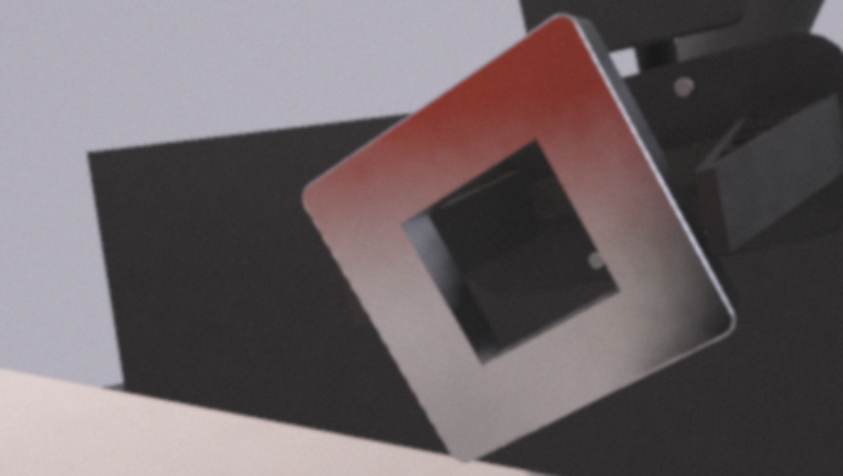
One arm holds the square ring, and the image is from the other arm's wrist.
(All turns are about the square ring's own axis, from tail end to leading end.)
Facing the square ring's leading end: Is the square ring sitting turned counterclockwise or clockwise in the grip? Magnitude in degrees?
17.3° counterclockwise
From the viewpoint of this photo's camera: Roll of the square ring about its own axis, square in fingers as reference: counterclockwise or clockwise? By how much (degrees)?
17.3° counterclockwise
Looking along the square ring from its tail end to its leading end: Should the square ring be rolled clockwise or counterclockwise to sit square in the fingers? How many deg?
17.3° counterclockwise
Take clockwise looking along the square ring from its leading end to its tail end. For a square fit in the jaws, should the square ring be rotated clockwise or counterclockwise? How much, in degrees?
17.3° clockwise
